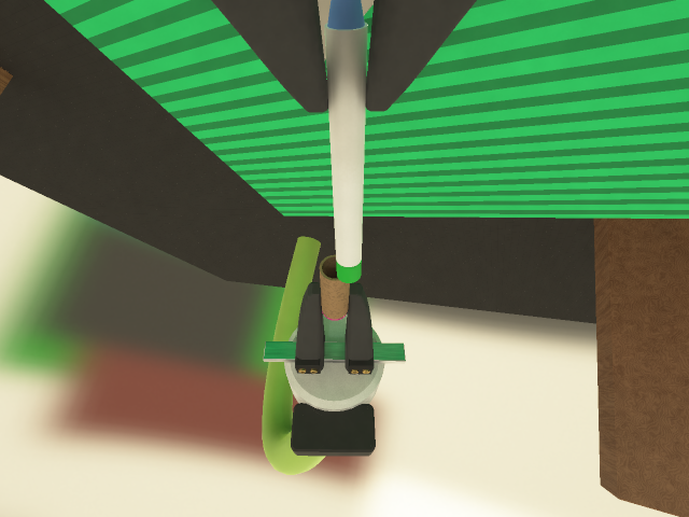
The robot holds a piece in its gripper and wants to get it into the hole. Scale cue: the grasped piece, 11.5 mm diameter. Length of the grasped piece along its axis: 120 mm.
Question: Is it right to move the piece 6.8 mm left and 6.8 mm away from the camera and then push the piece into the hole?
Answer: No. Tilt the piece's back end 3 degrees right and 7 degrees toward the camera, pivoting on its leading end. Then make that move, and push it straight in.
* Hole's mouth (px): (335, 267)
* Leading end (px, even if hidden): (349, 275)
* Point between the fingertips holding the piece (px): (346, 98)
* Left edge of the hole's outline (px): (322, 267)
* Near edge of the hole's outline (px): (334, 278)
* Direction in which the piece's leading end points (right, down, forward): [0.02, 0.70, 0.72]
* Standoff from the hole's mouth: 3.6 mm
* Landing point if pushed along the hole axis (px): (348, 279)
